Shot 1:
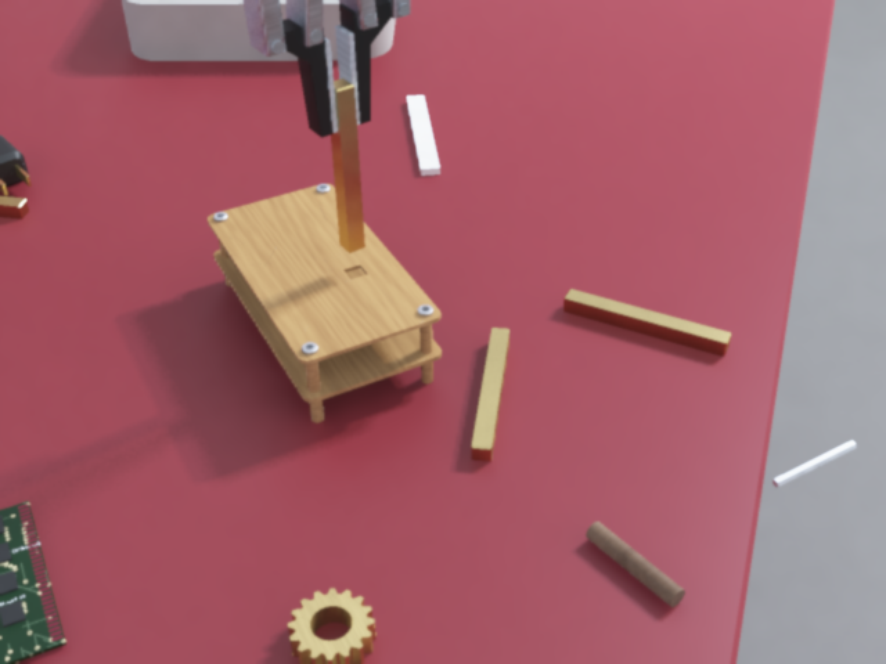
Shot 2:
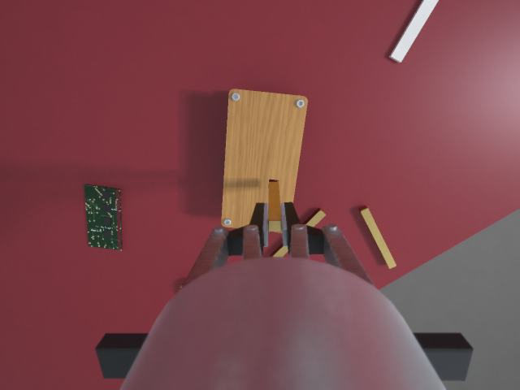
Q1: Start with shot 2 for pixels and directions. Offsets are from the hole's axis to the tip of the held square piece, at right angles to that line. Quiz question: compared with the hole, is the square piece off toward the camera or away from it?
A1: Toward it
